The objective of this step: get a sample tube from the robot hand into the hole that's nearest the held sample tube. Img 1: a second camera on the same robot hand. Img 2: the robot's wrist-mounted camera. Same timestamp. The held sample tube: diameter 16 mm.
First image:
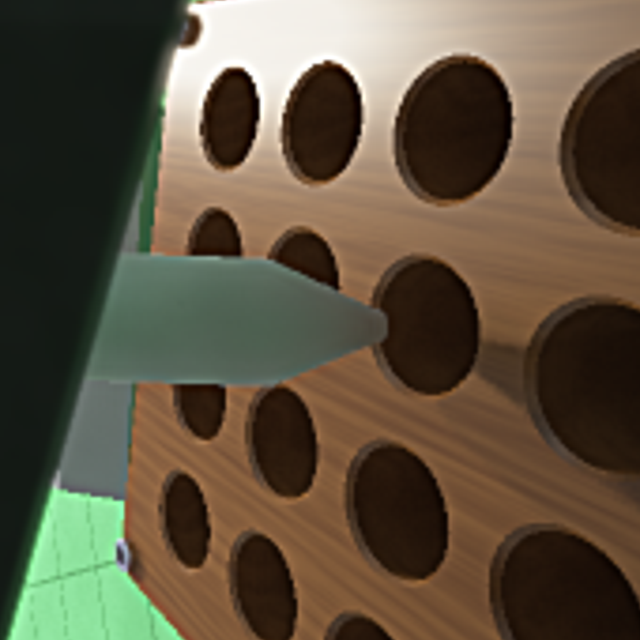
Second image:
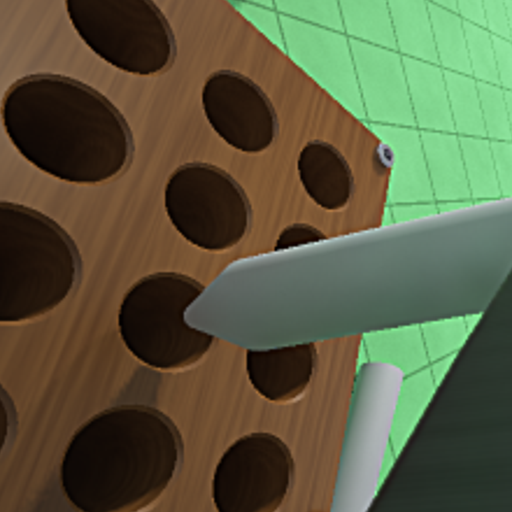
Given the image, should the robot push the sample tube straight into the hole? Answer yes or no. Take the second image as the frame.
Yes. It's lined up and straight, so slide it straight in.
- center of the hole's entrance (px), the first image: (419, 327)
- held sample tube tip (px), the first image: (376, 325)
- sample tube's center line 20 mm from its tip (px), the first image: (216, 320)
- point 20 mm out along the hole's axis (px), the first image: (259, 321)
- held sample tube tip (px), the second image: (195, 316)
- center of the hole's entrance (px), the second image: (173, 322)
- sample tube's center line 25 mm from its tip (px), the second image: (306, 294)
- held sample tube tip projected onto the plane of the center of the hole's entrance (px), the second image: (173, 321)
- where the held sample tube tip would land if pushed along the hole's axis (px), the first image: (418, 327)
